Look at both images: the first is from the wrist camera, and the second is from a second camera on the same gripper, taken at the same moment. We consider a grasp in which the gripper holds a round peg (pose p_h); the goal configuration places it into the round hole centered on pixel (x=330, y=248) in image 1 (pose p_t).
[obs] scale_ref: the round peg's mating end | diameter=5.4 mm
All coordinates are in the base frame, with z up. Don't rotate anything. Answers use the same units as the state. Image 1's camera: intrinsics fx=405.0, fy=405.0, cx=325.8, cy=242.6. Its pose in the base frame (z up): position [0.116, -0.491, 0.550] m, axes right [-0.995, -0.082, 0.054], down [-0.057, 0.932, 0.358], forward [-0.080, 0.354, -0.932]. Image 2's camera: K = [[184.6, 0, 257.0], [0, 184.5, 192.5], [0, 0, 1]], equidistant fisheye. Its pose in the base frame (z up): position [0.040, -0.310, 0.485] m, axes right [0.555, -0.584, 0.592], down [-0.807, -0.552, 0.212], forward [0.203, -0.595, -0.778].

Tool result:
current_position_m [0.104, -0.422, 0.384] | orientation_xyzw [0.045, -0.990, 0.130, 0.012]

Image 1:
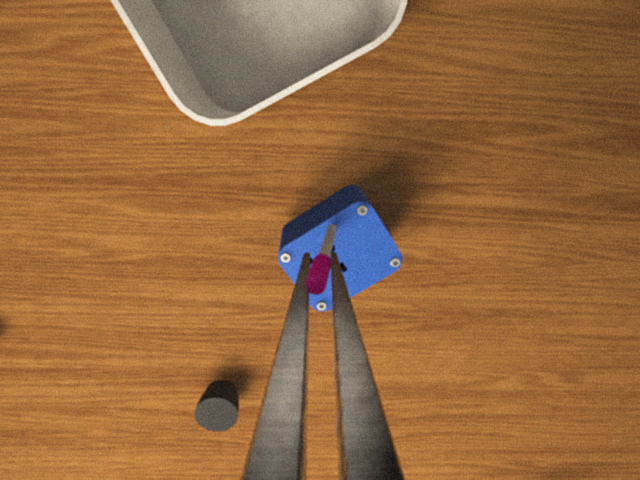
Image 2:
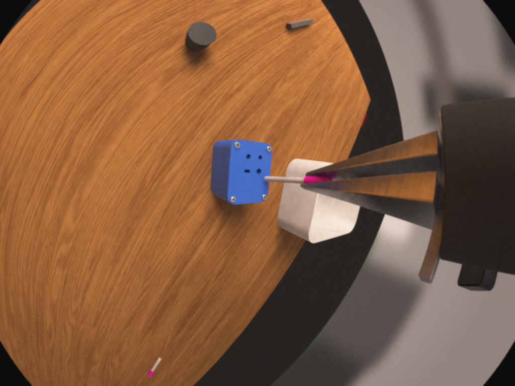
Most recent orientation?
[0.045, -0.990, 0.130, 0.012]
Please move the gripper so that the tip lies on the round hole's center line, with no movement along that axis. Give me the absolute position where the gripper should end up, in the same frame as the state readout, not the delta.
[0.104, -0.410, 0.384]
